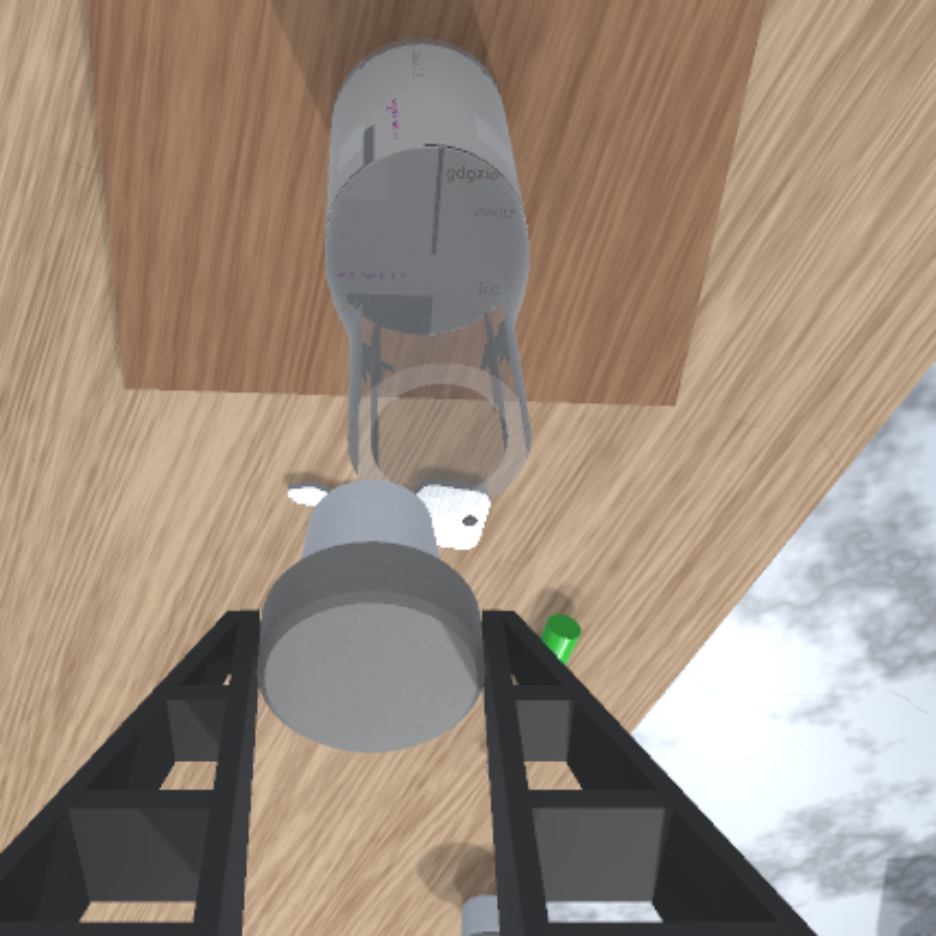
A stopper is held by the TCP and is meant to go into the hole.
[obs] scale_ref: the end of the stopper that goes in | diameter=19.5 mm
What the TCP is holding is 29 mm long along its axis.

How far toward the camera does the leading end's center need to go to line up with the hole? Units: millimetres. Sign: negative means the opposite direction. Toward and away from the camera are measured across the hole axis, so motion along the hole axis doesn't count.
-0.7

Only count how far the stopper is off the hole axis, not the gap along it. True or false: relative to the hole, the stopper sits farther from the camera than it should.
False
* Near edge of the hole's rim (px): [438, 383]
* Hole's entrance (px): [439, 442]
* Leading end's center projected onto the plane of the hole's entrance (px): [370, 440]
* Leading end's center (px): [370, 529]
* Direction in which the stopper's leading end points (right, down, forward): [0.00, -0.67, 0.75]
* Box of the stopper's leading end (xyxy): [309, 480, 432, 576]

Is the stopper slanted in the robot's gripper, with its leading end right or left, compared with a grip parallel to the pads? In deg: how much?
0 degrees

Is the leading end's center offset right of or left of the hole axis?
Left
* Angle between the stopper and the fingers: 1 degree
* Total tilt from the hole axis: 0 degrees
